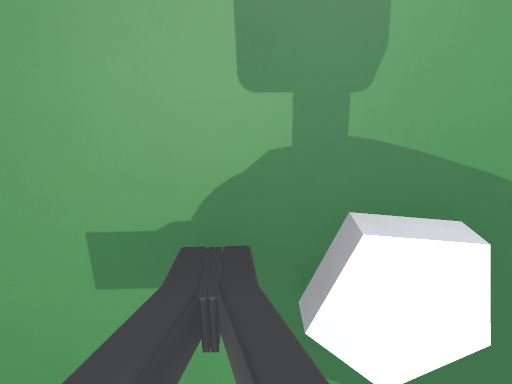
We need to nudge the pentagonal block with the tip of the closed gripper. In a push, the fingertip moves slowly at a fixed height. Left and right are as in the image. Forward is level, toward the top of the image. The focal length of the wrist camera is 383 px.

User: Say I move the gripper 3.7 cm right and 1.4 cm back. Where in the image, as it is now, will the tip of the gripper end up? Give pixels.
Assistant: (339, 308)

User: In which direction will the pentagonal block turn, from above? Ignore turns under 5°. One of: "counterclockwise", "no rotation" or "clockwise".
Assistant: counterclockwise

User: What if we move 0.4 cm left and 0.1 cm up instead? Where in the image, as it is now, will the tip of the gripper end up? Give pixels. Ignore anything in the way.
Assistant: (201, 271)

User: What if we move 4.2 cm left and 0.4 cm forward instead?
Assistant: (66, 259)

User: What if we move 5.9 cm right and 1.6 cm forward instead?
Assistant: (425, 218)
